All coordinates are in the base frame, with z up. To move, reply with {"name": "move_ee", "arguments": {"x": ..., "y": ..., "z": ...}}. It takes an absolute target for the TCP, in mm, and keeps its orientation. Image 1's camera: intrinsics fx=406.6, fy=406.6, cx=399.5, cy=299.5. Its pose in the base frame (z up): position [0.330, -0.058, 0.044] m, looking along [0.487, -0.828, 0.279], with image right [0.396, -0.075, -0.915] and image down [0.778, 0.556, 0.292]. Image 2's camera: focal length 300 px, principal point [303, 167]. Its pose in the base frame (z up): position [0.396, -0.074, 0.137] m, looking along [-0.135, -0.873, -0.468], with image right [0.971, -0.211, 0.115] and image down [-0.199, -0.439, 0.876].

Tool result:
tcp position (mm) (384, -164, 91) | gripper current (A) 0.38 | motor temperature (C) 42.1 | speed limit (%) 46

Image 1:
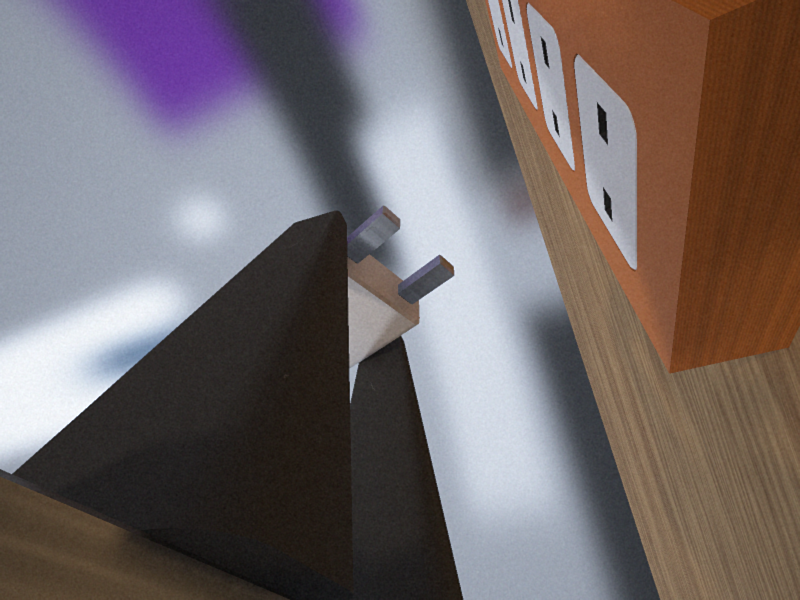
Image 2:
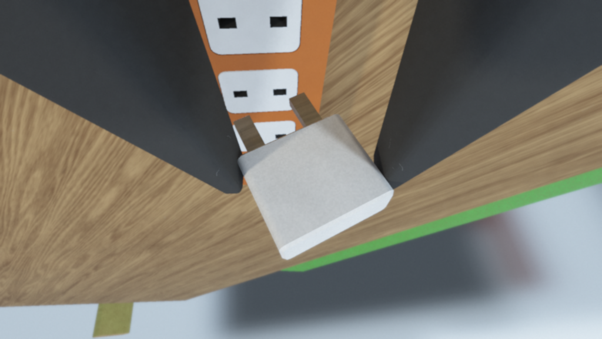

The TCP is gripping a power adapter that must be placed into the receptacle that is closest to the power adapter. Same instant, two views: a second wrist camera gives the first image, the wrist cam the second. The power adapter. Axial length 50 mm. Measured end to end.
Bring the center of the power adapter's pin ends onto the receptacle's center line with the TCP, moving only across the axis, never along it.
{"name": "move_ee", "arguments": {"x": 381, "y": -161, "z": 91}}

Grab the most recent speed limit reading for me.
46%
